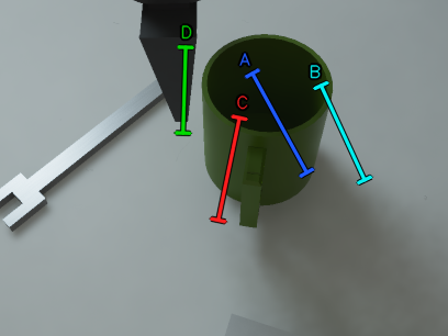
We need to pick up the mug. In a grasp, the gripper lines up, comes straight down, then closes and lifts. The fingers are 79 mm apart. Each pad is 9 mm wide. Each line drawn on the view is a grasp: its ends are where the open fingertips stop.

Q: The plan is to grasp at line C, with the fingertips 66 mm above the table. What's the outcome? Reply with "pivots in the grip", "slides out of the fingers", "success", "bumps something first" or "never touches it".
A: success
